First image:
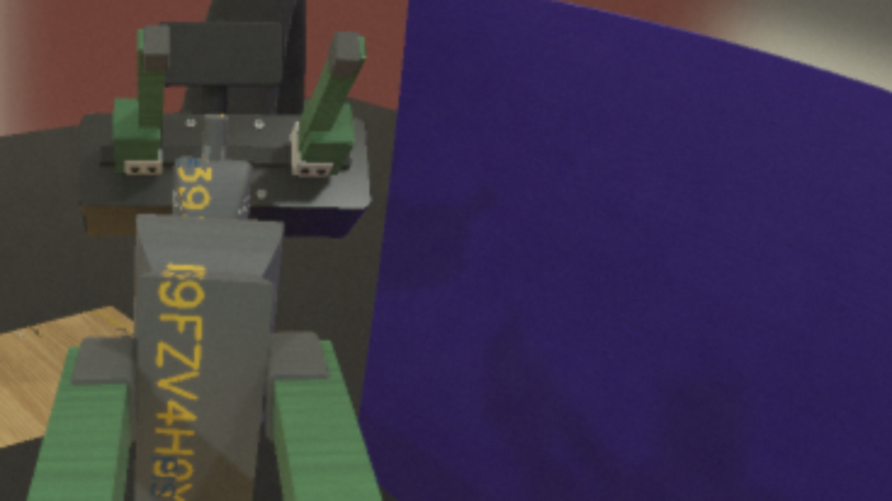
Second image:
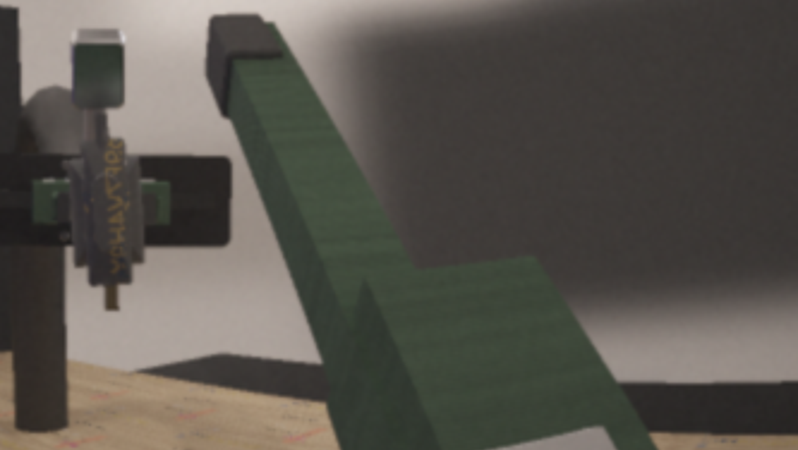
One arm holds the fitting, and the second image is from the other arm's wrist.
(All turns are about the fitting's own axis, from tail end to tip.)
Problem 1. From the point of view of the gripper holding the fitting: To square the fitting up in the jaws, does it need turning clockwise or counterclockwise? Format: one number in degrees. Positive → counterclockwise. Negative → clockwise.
4
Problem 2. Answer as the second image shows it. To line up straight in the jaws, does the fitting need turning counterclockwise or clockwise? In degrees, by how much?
clockwise, 4°
